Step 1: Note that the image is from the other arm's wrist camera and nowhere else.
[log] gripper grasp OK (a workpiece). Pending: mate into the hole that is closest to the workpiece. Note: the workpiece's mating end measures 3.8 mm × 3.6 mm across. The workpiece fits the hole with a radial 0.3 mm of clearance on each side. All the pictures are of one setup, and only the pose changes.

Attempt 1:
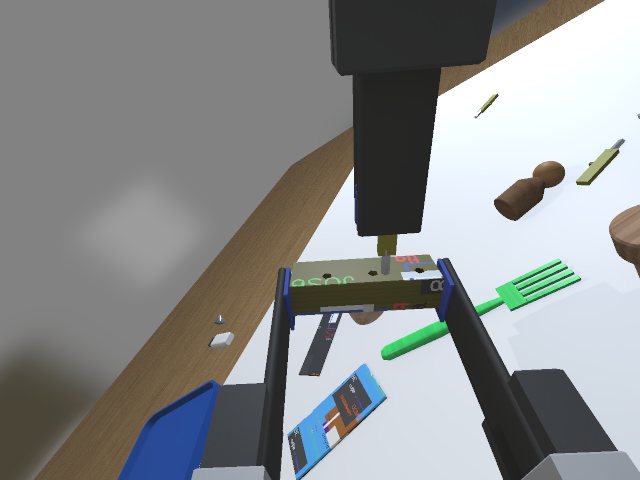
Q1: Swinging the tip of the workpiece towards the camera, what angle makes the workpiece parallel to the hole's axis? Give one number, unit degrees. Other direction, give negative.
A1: 6
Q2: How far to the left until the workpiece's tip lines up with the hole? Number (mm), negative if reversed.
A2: 5.3
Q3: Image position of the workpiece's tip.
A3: (385, 272)
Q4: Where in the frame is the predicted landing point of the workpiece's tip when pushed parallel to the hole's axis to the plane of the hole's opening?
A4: (385, 273)

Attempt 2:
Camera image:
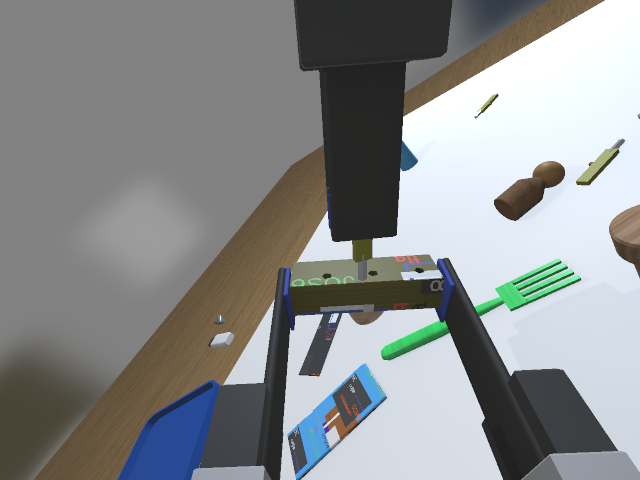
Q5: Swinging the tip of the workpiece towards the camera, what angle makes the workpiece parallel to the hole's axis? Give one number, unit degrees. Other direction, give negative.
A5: 4
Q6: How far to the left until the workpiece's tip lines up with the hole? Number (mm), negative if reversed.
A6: -4.6
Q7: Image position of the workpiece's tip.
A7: (362, 278)
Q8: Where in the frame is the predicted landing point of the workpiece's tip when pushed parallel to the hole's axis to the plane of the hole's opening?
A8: (362, 279)

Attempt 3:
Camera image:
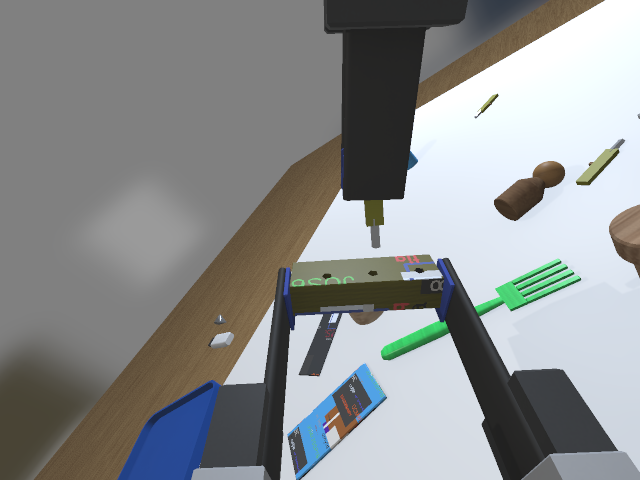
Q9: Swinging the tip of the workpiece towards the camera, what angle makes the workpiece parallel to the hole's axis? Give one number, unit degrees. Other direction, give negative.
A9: -5
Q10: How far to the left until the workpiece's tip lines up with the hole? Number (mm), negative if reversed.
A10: 1.2
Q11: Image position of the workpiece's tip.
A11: (376, 246)
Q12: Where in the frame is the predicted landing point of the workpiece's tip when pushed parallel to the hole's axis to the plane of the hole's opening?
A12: (375, 267)

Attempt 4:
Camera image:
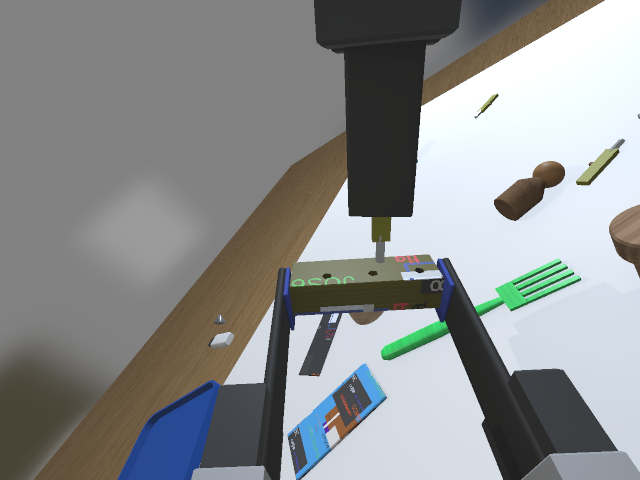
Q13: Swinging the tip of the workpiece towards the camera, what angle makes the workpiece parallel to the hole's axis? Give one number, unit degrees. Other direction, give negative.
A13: 0
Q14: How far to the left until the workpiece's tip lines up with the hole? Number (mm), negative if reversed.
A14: 3.0
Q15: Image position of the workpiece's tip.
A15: (380, 261)
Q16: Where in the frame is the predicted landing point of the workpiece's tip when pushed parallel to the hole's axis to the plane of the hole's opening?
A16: (379, 272)

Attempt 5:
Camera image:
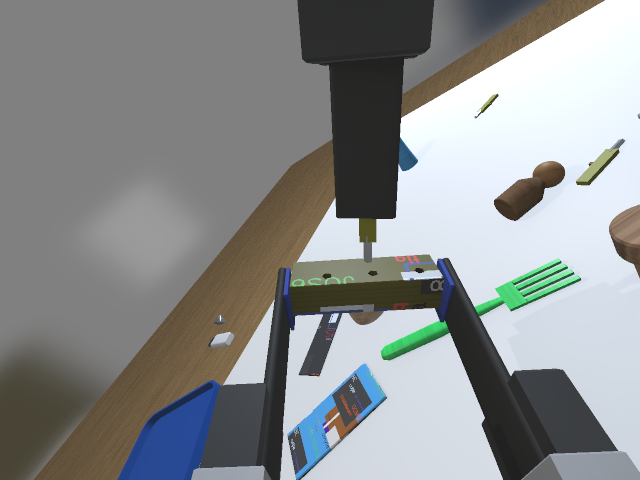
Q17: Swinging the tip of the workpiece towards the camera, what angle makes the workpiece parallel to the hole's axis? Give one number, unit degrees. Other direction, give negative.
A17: 0
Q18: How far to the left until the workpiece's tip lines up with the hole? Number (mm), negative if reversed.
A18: -2.2
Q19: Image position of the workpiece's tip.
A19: (368, 260)
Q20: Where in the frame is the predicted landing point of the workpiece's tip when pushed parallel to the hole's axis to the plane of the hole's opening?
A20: (368, 265)

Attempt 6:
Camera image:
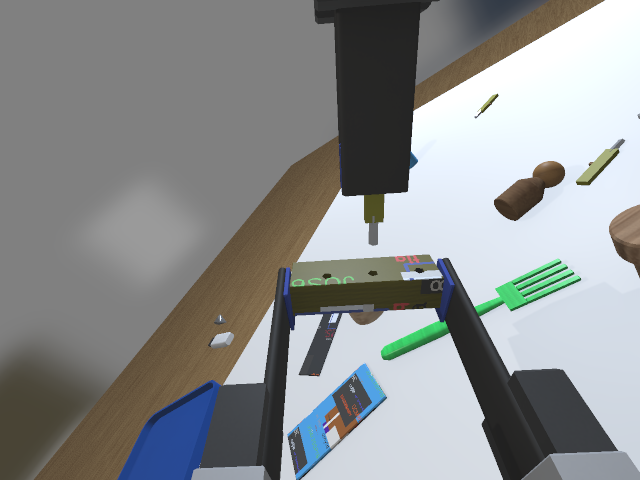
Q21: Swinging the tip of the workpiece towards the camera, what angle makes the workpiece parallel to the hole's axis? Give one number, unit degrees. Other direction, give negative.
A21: 0
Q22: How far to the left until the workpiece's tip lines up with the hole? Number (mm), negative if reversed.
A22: 0.0
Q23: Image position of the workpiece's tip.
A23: (373, 243)
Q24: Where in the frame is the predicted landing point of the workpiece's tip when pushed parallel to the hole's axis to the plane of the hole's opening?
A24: (373, 273)

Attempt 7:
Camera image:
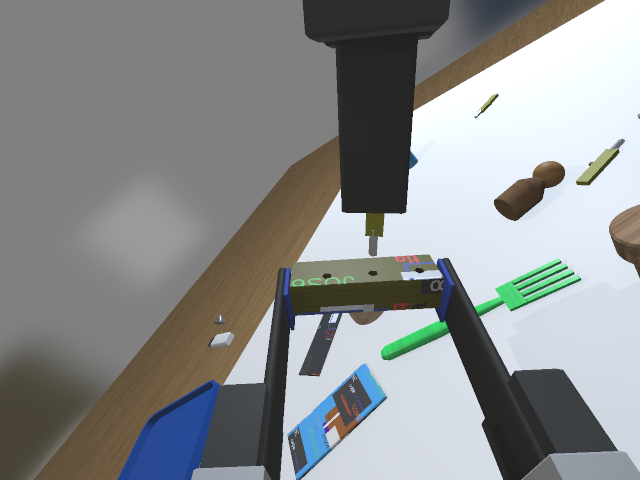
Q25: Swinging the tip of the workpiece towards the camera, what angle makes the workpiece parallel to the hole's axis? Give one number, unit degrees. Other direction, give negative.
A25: 6
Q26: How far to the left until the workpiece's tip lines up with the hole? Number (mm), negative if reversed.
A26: -0.1
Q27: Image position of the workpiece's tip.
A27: (373, 254)
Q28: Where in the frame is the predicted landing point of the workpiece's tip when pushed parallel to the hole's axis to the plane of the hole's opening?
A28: (372, 268)

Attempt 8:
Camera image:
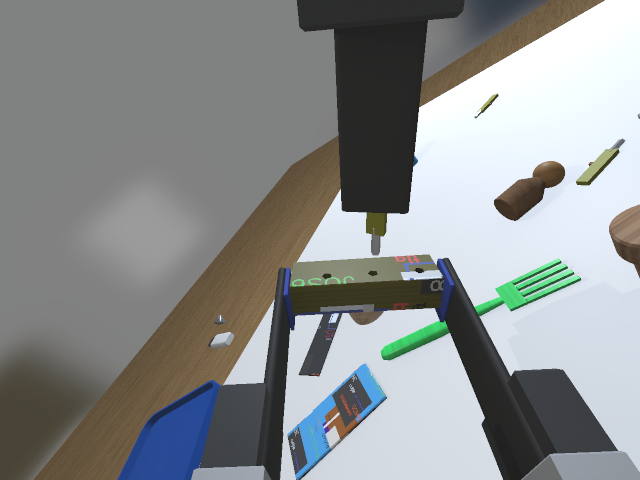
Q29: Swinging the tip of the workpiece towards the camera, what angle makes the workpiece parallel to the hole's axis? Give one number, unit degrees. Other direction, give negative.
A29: 7
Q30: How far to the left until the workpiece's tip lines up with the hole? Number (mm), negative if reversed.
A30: 0.9
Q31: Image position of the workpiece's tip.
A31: (375, 253)
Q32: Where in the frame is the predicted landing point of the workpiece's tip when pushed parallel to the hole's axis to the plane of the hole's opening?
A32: (375, 274)
